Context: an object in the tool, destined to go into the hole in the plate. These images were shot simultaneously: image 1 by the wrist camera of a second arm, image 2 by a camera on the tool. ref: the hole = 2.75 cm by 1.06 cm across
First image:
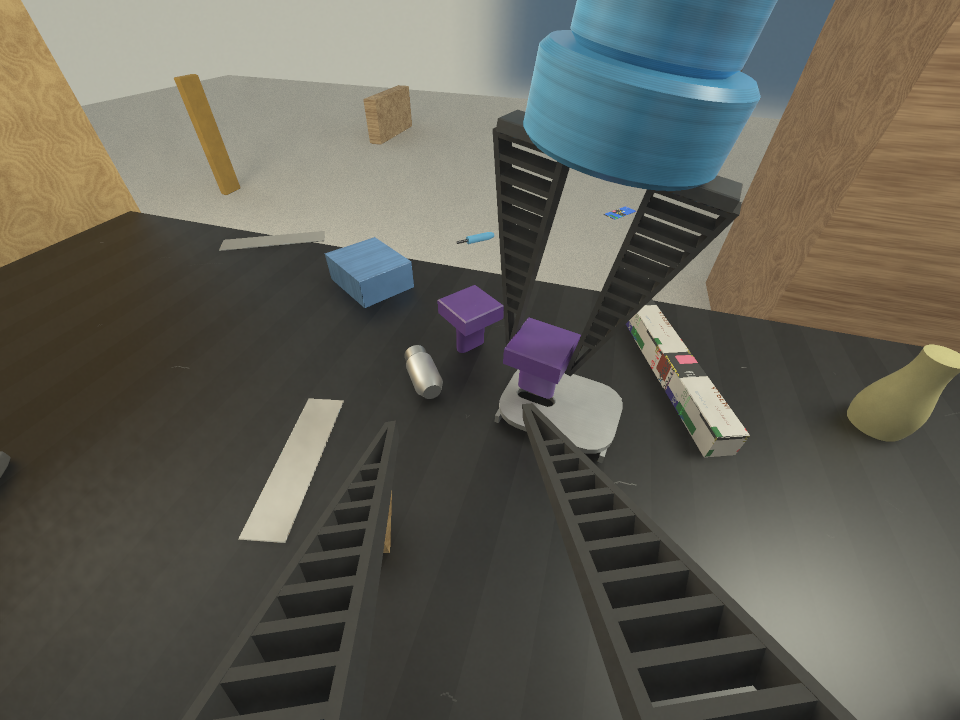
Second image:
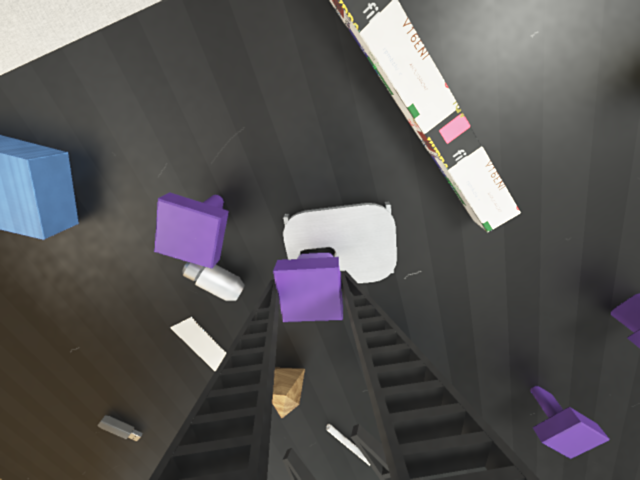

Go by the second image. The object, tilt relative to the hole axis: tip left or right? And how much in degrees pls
0°
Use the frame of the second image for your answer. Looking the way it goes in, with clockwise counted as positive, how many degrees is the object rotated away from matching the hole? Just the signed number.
+3
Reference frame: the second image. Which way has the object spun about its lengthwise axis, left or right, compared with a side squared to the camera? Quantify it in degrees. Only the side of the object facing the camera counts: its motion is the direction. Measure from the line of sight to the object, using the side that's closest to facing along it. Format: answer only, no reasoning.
left, 13°
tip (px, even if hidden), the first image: (535, 389)
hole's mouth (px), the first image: (535, 396)
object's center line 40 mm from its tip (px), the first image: (542, 347)
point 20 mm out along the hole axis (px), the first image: (539, 376)
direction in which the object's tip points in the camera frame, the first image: [-0.02, 0.73, 0.68]
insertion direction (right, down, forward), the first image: [-0.02, 0.73, 0.68]
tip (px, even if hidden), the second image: (315, 258)
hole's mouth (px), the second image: (317, 254)
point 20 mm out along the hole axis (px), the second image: (315, 269)
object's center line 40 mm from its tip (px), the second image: (310, 291)
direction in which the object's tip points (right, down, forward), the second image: [0.05, -0.43, 0.90]
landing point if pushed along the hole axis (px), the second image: (315, 254)
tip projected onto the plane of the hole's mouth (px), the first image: (534, 395)
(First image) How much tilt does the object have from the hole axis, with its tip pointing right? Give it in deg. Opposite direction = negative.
0
